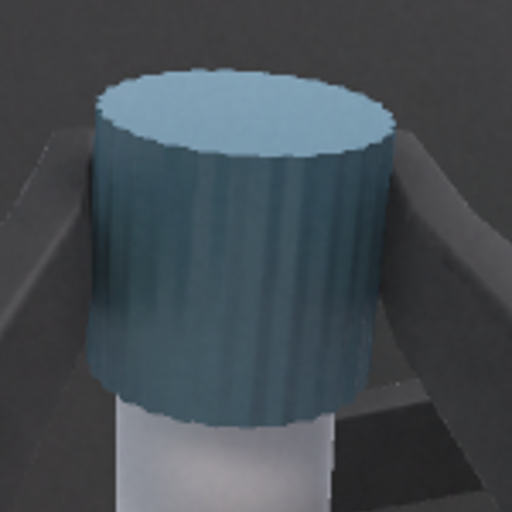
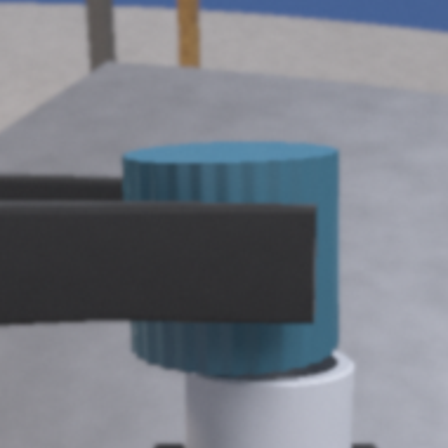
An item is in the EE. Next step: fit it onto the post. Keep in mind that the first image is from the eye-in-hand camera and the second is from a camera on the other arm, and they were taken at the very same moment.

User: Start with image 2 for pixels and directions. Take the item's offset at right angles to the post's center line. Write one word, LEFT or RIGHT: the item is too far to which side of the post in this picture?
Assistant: LEFT

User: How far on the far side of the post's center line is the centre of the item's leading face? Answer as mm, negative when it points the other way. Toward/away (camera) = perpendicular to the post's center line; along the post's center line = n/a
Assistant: 1

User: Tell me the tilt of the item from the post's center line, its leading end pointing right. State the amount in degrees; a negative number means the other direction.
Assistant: 1

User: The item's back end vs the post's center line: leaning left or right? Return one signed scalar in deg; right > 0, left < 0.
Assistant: -1

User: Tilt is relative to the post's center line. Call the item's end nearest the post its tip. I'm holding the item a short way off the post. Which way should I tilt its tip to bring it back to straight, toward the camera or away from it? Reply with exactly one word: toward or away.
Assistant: toward

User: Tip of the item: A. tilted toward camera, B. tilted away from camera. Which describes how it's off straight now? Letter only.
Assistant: B
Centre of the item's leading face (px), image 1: (227, 361)
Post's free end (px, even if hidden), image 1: (226, 361)
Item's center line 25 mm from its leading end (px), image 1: (244, 139)
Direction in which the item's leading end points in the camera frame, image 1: [-0.05, 0.95, 0.32]
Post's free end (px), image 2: (269, 360)
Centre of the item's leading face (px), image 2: (235, 343)
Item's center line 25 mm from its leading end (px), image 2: (230, 173)
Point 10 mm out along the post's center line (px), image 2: (270, 293)
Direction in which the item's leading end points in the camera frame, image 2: [0.03, 0.94, 0.35]
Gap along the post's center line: 2 mm
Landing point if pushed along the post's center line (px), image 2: (235, 359)
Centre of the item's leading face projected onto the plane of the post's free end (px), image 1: (227, 381)
